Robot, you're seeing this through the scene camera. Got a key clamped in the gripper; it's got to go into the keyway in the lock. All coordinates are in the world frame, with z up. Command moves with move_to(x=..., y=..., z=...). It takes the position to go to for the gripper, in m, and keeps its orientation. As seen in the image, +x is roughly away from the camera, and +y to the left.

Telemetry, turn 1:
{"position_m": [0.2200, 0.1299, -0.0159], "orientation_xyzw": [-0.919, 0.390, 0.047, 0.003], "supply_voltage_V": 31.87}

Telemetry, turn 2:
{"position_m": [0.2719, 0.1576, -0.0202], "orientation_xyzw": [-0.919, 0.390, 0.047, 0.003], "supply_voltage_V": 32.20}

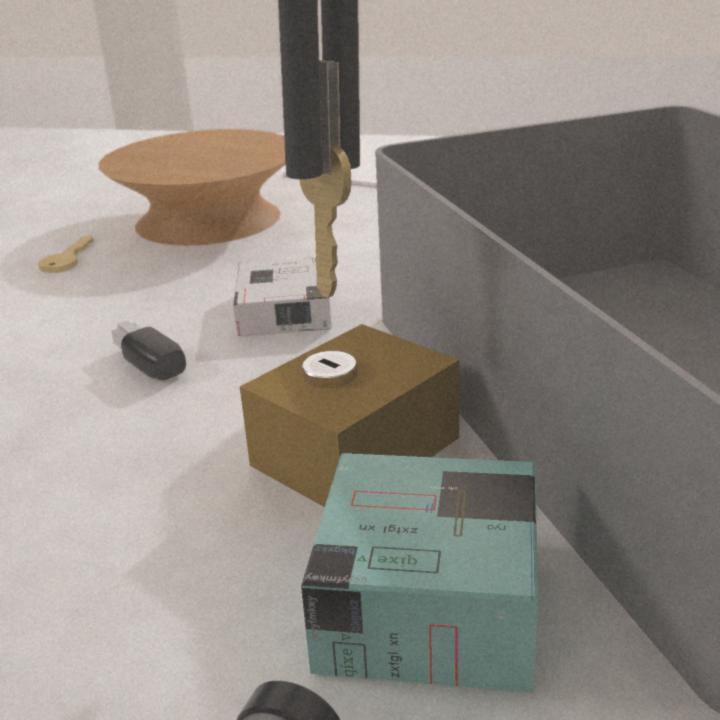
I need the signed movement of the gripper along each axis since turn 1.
[0.0519, 0.0277, -0.0043]
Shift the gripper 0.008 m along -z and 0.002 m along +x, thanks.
move_to(x=0.2739, y=0.1576, z=-0.0282)
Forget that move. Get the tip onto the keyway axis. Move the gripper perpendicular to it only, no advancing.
move_to(x=0.2729, y=0.1589, z=-0.0202)
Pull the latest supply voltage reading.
32.20 V
